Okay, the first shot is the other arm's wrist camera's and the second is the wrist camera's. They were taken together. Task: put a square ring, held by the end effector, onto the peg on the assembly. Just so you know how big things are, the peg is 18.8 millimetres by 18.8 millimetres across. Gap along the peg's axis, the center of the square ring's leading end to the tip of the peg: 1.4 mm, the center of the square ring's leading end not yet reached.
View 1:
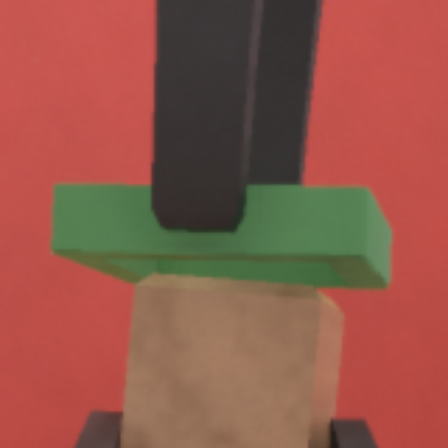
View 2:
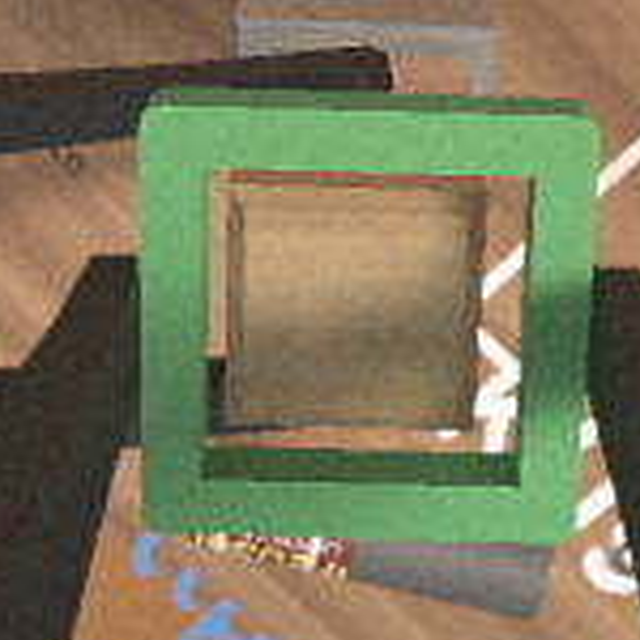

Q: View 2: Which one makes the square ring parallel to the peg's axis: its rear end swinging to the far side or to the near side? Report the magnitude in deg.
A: 3° to the far side
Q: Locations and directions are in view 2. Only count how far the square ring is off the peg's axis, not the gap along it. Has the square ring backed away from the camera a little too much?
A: No
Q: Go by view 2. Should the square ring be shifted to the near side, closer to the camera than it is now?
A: No
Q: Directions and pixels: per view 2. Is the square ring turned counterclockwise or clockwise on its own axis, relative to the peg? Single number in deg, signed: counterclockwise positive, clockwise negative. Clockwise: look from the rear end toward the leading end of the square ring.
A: 0
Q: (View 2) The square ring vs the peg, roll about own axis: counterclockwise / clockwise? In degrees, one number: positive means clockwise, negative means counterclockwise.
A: 0
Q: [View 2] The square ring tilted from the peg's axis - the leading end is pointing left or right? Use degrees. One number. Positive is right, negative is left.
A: 0
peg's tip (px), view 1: (246, 286)
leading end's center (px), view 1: (233, 273)
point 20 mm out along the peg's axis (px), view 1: (263, 96)
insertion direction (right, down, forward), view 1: [-0.09, 1.00, 0.00]
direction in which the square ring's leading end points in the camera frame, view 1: [-0.04, 1.00, -0.02]
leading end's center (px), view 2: (364, 302)
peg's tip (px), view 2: (353, 317)
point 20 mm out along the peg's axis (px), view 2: (348, 428)
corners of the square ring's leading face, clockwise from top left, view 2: (149, 85), (591, 97), (567, 507), (150, 497)
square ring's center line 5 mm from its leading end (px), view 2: (364, 323)
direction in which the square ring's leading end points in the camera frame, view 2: [-0.01, -0.27, 0.96]
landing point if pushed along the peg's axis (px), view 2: (364, 296)
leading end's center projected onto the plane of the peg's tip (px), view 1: (232, 286)
